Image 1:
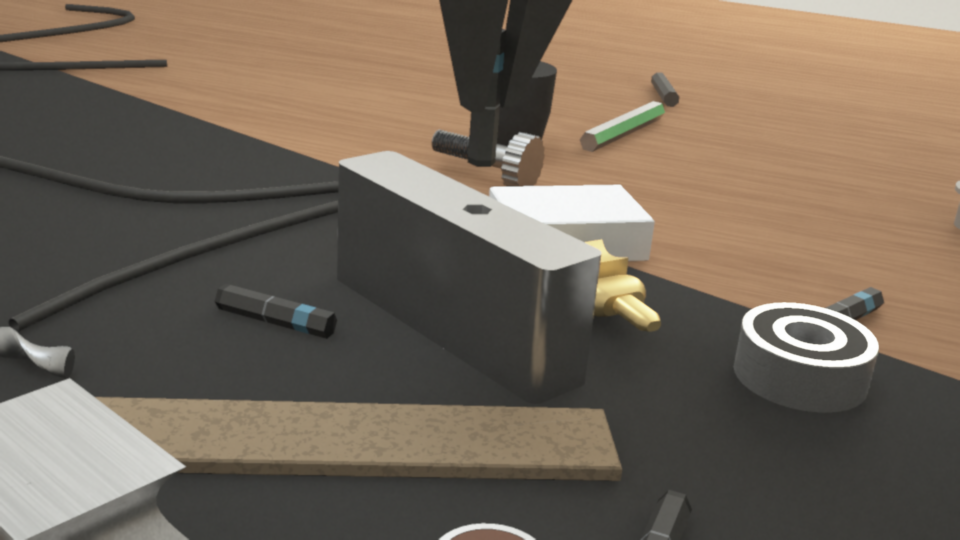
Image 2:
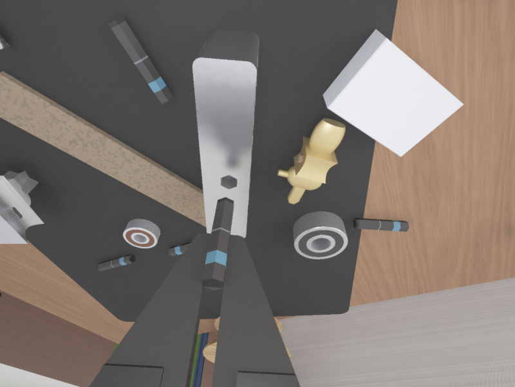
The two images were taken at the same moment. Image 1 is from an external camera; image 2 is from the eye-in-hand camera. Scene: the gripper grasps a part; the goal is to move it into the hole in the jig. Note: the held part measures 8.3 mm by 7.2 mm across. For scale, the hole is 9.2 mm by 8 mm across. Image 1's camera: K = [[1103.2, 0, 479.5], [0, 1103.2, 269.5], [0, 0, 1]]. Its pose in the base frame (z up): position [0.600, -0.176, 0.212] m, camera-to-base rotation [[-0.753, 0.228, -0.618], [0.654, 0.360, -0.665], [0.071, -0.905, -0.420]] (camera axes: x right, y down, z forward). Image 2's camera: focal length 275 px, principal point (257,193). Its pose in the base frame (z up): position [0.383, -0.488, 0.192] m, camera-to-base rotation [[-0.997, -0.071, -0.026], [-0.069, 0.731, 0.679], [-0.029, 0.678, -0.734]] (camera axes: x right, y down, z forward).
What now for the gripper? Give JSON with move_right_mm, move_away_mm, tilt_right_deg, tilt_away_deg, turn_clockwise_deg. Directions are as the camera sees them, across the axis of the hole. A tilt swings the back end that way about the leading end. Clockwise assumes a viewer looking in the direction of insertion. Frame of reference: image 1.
{"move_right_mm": -0.2, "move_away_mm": -0.2, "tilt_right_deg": 0, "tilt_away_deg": 0, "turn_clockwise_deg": 0}
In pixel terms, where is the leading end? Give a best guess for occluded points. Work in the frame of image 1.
(481,162)
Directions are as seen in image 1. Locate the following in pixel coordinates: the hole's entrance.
(477,209)
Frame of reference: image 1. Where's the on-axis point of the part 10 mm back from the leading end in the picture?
(483,129)
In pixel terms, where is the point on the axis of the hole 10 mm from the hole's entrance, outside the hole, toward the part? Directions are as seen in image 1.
(479,177)
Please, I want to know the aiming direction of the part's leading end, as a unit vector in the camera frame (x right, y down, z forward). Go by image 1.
[-0.07, 0.90, 0.42]
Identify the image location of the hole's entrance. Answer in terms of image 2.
(228,182)
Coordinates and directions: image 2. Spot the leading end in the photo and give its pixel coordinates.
(225,203)
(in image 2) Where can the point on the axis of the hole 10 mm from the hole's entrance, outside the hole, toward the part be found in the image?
(226,196)
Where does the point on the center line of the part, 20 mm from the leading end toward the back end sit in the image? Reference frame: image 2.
(220,239)
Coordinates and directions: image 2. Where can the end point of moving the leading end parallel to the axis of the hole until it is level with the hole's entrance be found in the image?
(229,182)
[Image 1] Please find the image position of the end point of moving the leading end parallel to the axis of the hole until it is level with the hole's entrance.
(477,209)
